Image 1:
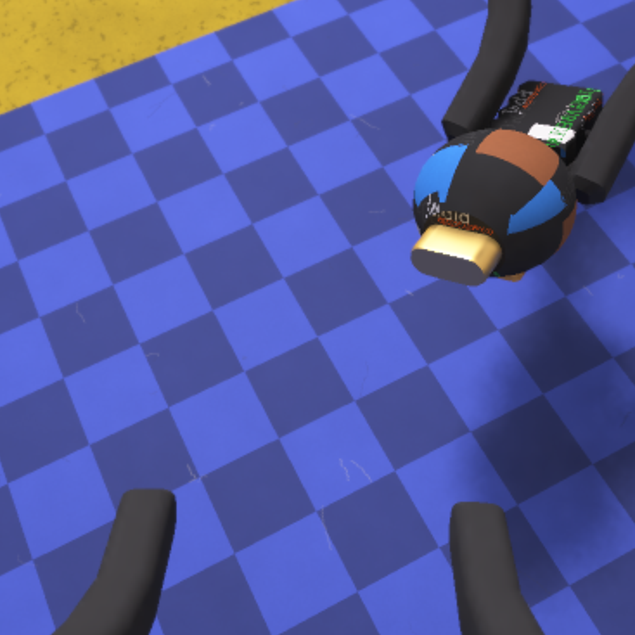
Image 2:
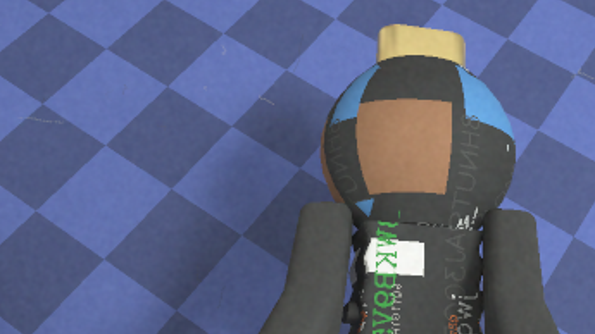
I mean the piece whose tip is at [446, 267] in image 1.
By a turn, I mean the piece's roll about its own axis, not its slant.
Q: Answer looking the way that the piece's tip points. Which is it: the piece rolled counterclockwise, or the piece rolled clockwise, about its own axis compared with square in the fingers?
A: Clockwise
